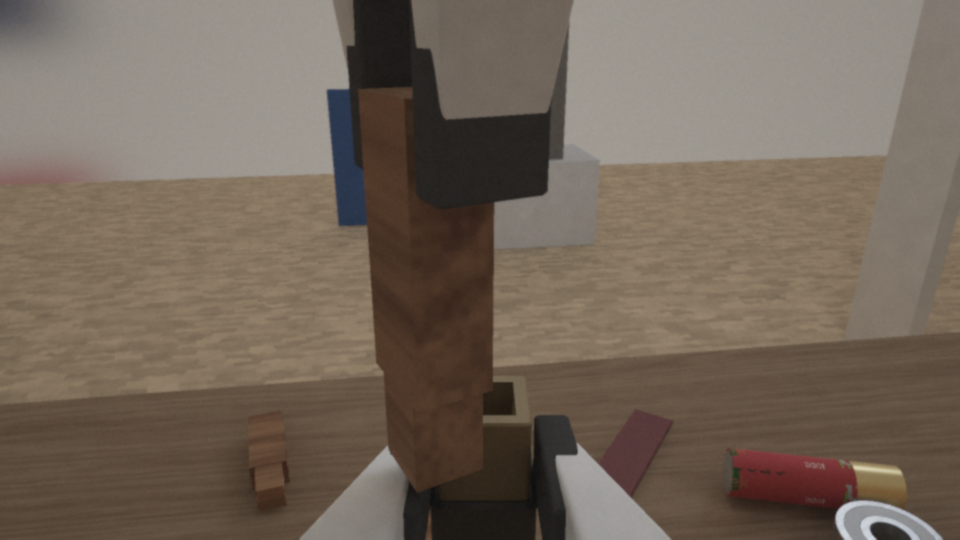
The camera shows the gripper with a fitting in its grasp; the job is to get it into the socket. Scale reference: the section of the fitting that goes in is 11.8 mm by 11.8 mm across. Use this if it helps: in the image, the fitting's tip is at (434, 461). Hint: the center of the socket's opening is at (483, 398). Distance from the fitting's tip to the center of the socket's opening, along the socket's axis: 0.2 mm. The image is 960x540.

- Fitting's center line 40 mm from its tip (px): (427, 231)
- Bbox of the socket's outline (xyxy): [451, 381, 516, 415]
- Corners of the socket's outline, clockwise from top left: (453, 381), (513, 381), (516, 415), (451, 415)
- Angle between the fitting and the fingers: 0°
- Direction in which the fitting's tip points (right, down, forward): [0.00, 0.94, 0.35]
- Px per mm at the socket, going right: 5.1
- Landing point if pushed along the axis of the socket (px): (434, 462)
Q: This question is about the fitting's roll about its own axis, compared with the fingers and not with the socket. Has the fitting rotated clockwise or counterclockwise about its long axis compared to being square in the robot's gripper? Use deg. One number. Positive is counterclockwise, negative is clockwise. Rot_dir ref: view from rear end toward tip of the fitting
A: 0
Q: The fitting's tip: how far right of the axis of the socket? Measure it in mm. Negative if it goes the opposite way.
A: -9
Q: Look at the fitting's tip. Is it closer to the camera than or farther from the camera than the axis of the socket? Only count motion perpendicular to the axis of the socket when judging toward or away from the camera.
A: Closer
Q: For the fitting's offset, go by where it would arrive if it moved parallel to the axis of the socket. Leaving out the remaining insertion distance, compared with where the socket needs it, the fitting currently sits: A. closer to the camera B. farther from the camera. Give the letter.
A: A
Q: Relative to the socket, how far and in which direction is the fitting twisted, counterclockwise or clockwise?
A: It's twisted 29° counterclockwise.
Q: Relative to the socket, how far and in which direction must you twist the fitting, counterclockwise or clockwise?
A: Twist it 29° clockwise.
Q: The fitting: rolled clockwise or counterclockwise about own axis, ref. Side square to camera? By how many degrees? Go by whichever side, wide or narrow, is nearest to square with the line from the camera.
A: Counterclockwise, 24°
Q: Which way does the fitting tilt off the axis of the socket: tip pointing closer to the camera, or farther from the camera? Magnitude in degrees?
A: 0°
